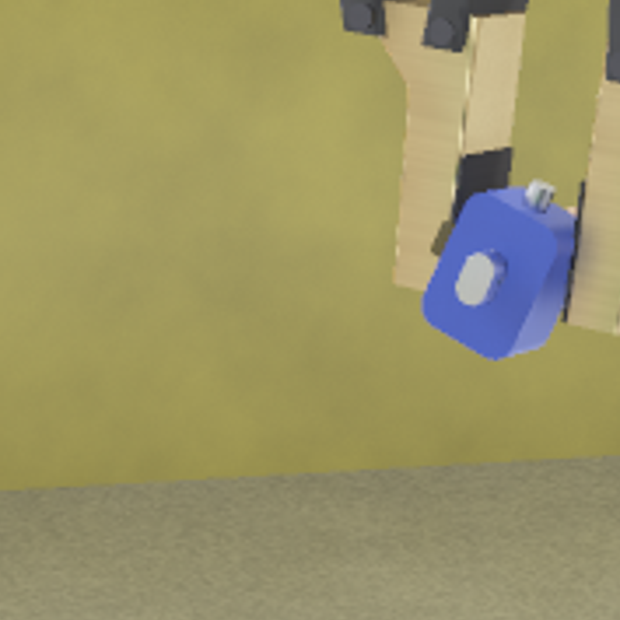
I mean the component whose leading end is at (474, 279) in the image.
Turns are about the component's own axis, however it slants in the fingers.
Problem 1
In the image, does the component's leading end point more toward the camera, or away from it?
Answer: Toward
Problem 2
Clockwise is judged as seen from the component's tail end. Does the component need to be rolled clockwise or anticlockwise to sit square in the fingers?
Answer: Clockwise
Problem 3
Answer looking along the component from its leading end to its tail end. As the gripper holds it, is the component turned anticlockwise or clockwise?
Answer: Clockwise
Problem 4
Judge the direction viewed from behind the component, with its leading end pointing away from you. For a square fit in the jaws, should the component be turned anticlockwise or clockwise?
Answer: Clockwise
